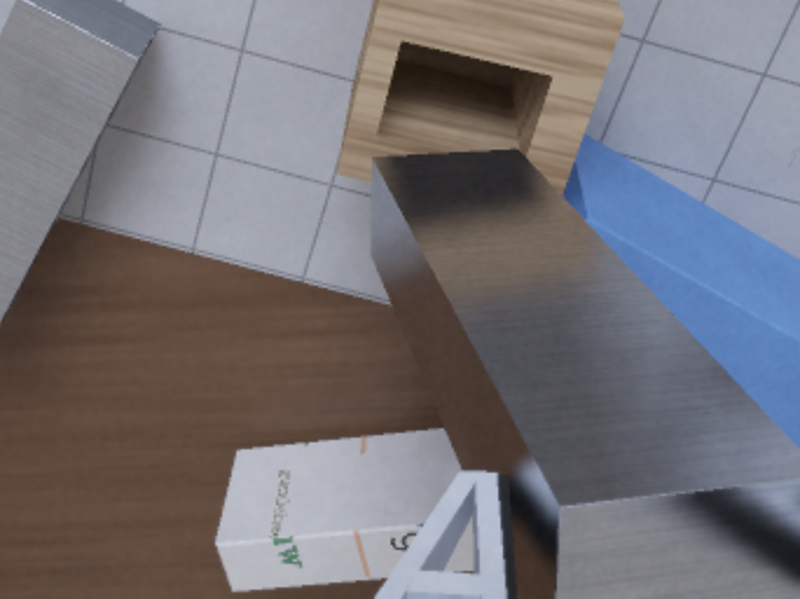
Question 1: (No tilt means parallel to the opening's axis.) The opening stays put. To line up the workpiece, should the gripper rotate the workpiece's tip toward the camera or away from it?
Rotate the tip 9° toward the camera.

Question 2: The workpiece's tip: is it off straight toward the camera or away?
Away, by 9°.

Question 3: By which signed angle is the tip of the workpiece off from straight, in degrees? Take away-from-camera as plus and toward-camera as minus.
+9°

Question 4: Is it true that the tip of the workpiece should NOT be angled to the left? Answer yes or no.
yes

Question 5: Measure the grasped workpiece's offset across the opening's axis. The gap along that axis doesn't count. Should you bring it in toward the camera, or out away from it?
In toward the camera

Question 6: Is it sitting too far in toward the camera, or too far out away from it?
Too far out away from it

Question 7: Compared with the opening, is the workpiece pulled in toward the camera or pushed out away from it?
Pushed out

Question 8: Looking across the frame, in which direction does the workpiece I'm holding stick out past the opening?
To the left.

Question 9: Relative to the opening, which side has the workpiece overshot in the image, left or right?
Left

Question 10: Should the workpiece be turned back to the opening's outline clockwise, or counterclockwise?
clockwise

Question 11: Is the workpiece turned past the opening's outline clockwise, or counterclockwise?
counterclockwise

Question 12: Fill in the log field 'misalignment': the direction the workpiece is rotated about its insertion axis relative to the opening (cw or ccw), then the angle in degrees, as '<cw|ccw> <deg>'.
ccw 12
